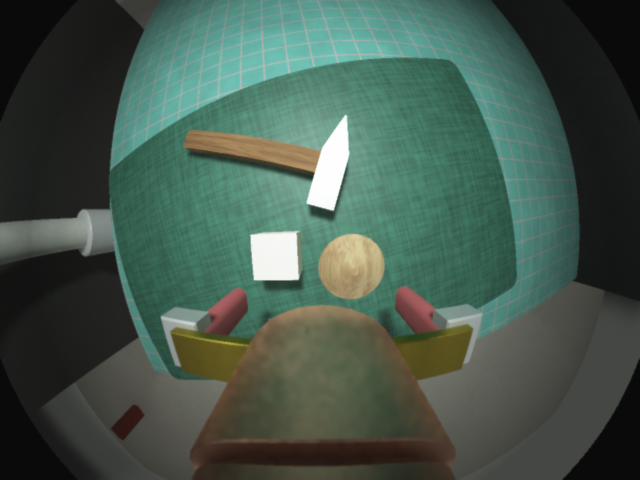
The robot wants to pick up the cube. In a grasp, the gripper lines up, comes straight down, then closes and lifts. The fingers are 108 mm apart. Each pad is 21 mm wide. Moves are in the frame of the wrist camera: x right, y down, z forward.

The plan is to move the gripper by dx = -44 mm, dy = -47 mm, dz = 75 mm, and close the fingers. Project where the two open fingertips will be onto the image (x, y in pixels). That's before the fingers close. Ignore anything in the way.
(231, 238) and (330, 237)

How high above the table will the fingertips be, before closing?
16 mm

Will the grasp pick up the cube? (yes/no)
yes

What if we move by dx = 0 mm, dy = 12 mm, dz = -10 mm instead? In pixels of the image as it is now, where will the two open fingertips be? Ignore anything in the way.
(244, 321) and (398, 319)

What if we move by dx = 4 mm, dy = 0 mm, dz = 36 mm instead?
(265, 290) and (386, 289)
